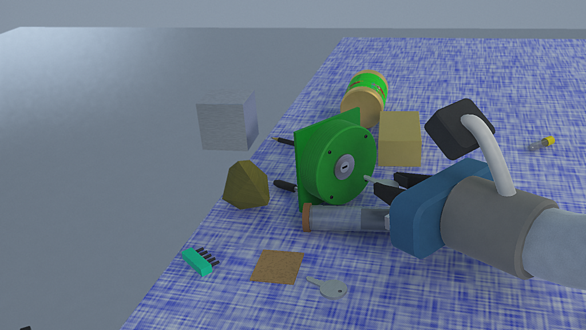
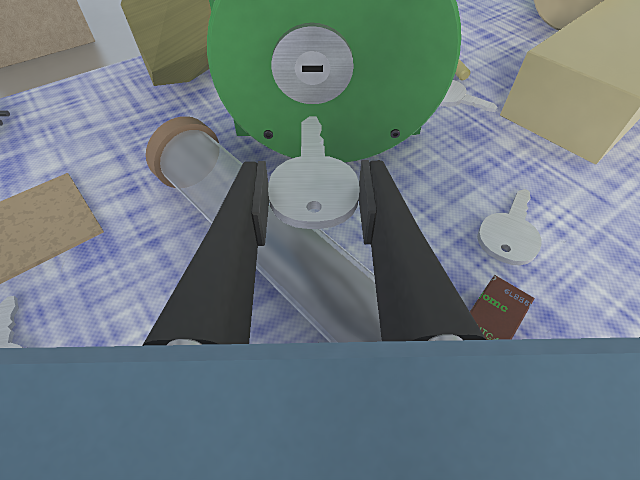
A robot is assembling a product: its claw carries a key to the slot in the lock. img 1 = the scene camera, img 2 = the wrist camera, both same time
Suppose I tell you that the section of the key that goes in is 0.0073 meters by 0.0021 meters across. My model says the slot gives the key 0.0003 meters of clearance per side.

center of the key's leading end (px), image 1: (364, 176)
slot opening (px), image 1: (344, 167)
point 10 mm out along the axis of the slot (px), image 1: (351, 170)
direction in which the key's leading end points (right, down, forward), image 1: [-0.63, -0.32, 0.71]
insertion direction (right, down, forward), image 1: [-0.63, -0.32, 0.71]
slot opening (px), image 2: (312, 68)
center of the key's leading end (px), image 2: (313, 119)
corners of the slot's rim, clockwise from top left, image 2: (301, 65), (323, 65), (322, 71), (302, 71)
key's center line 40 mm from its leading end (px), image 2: (314, 212)
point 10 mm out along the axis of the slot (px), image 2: (312, 83)
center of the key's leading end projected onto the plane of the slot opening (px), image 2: (312, 68)
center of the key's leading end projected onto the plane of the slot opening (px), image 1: (344, 167)

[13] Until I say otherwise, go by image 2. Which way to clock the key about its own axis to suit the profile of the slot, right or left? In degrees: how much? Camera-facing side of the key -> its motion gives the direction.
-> 0.0°
